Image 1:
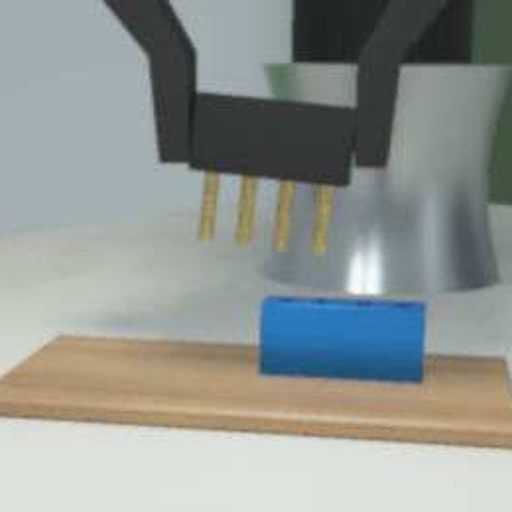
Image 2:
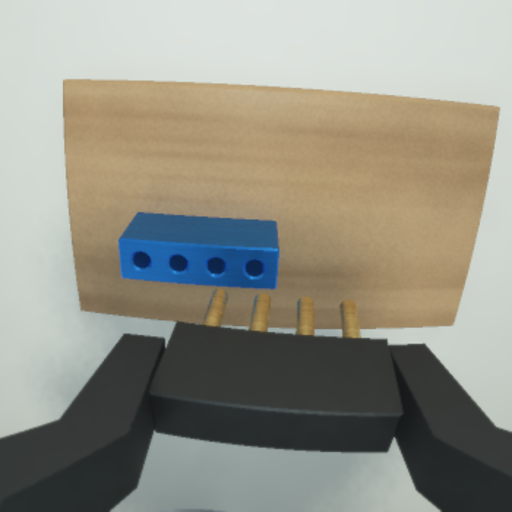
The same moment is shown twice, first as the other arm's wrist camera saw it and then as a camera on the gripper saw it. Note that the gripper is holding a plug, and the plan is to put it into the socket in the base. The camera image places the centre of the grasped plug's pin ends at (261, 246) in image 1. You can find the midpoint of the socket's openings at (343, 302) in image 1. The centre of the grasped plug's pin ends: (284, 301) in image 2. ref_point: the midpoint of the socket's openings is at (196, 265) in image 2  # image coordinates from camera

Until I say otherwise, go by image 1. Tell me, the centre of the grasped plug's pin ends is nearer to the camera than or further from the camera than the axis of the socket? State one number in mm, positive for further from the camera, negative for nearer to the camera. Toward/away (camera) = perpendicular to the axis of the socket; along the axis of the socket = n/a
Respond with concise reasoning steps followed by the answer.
Image 1: leading end at (261, 246), socket at (343, 302)
Image 2: leading end at (284, 301), socket at (196, 265)
Let g be the gap along the axis, d the offset away from image 1's camera, and s the offset to the right in image 1
s ≈ -17.5 mm
In image 1 it looks 11.2 mm out along the axis: 0.98 g + 0.17 d + 0.01 s = 11.2
In image 2 it looks 2.4 mm out along the axis: 0.49 g + 0.83 d + 0.28 s = 2.4
Solving: g = 11.2 mm, d = 2.2 mm
=> +2.2

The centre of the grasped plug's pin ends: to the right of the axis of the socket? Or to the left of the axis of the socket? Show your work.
Leading end at (261, 246), socket at (343, 302)
Gap along the axis ≈ 11.0 mm
Pushed straight in, it lands at (260, 298)
Its miss has a component of 83.8 px to the left
Scale that way ≈ 4.78 px/mm
Offset = 83.8 / 4.78 = 17.5 mm
=> Left

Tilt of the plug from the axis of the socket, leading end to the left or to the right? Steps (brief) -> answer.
Leading end at (261, 246)
30 mm back along its center line: (278, 103)
If it were straight, that would be at (264, 102)
The difference has a component of 13.3 px to the right
At about 4.85 px/mm, that's 13.3 / 4.85 = 2.7 mm
Its rear end leans asin(2.7 / 30) = 5° that way, so its leading end points to the left
=> Left

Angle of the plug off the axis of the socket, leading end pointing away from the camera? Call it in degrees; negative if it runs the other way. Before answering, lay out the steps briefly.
If it were straight, the plug would be seen about 82° from end-on
It's seen about 85° from end-on
Its rear end leans 85 - 82 = 3° further from the camera, so its leading end points nearer to the camera
=> -3
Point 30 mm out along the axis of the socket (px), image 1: (348, 158)
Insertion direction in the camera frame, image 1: [-0.01, 0.98, 0.19]
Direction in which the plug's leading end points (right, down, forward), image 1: [-0.10, 0.98, 0.15]
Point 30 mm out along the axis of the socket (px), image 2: (172, 357)
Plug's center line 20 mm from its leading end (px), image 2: (277, 376)
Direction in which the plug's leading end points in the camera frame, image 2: [0.07, -0.30, 0.95]
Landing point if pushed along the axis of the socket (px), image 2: (281, 273)
